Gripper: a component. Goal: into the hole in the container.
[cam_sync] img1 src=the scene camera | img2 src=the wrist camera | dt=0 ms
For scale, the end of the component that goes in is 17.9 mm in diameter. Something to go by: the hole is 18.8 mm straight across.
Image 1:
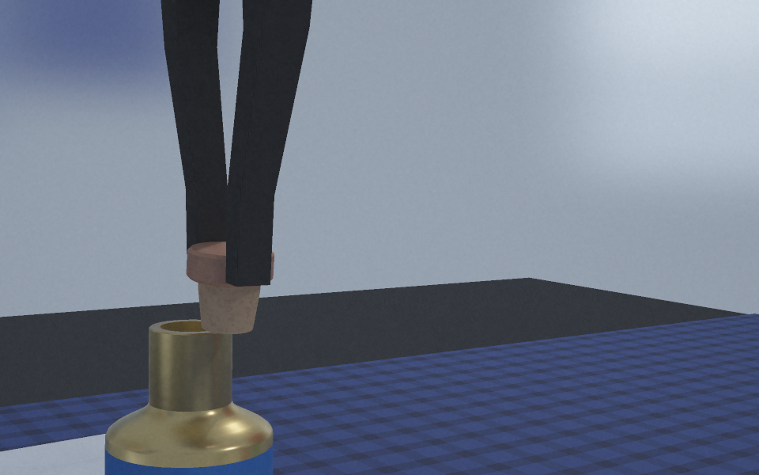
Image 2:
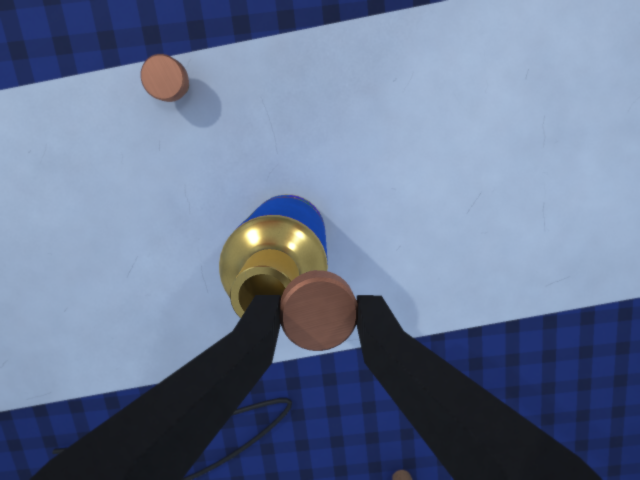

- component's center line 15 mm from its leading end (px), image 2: (317,305)

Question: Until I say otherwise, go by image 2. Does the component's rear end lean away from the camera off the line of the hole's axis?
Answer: no
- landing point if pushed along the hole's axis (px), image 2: (314,286)
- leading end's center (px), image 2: (314,289)

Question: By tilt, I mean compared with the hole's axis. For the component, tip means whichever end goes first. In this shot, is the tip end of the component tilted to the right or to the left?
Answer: It's tilted to the left.

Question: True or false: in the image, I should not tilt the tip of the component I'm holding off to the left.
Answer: True
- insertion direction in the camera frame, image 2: [-0.02, -0.21, 0.98]

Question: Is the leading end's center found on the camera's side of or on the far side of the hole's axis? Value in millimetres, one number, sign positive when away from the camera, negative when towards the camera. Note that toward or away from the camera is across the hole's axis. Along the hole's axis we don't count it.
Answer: -8

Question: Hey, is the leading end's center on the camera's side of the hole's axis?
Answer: yes
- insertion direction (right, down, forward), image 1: [-0.02, 1.00, 0.09]
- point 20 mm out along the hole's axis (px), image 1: (191,261)
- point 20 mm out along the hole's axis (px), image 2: (253,321)
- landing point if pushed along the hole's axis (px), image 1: (227,336)
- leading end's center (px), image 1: (227,327)
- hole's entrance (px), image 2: (262,297)
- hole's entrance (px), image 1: (191,326)

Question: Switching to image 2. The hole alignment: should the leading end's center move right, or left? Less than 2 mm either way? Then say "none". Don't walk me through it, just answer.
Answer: left

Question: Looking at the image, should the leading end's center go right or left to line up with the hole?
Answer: left
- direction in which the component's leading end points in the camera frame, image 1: [-0.07, 0.98, 0.16]
